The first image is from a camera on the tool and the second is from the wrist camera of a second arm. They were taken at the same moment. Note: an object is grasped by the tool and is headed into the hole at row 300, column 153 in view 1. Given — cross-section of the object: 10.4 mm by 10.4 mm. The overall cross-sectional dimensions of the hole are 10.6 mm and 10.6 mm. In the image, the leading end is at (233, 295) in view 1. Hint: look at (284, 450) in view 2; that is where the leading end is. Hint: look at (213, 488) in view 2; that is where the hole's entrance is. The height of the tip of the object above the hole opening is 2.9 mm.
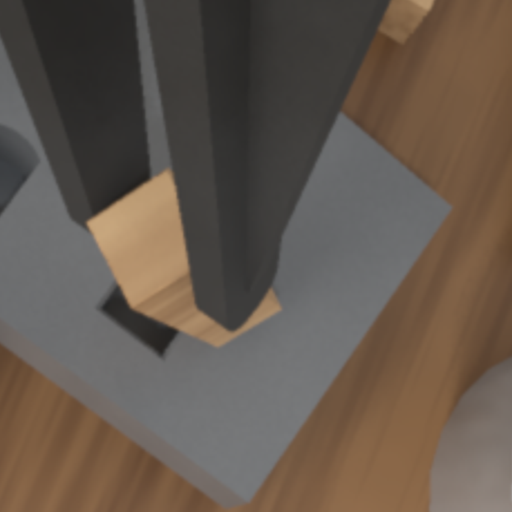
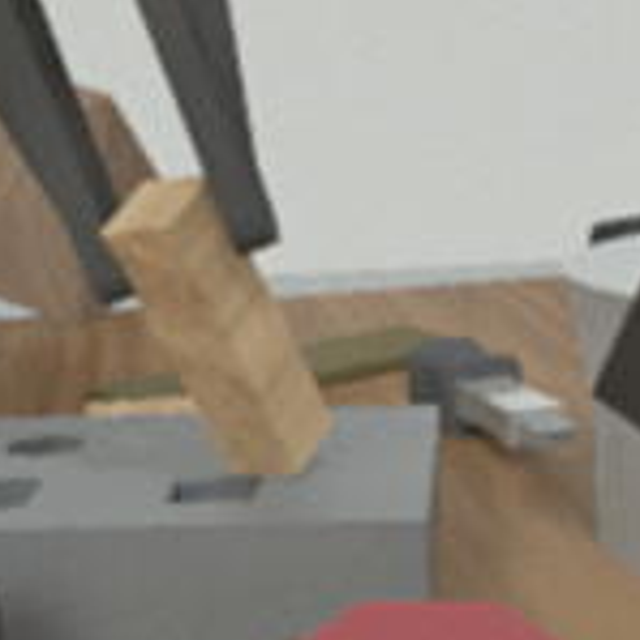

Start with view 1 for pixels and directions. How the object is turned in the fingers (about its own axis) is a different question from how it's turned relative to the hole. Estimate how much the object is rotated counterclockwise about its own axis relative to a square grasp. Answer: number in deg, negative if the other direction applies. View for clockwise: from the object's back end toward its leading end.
-26.5

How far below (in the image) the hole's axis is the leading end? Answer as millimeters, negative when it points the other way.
-0.6

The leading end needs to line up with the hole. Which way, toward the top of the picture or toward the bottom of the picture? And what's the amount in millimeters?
Down, 0.6 mm

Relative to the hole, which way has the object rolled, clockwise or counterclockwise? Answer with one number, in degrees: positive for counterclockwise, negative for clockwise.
-26.5

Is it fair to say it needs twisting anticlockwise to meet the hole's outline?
Yes

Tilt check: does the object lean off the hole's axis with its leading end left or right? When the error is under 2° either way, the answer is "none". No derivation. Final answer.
Right

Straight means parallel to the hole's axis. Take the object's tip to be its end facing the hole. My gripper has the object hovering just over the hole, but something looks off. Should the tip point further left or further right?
Further left.

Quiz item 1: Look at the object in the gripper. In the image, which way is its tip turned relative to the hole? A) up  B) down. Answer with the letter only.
A

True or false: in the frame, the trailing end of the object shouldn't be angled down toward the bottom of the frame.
True
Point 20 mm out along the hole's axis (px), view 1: (178, 259)
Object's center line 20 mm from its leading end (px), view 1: (194, 269)
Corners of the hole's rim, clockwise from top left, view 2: (178, 477), (260, 475), (250, 499), (165, 501)
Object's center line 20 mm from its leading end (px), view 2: (219, 325)
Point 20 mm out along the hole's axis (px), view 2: (201, 332)
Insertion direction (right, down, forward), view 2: [0.06, 0.93, 0.37]
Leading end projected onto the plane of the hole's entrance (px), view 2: (285, 471)
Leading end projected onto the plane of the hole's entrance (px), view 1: (228, 300)
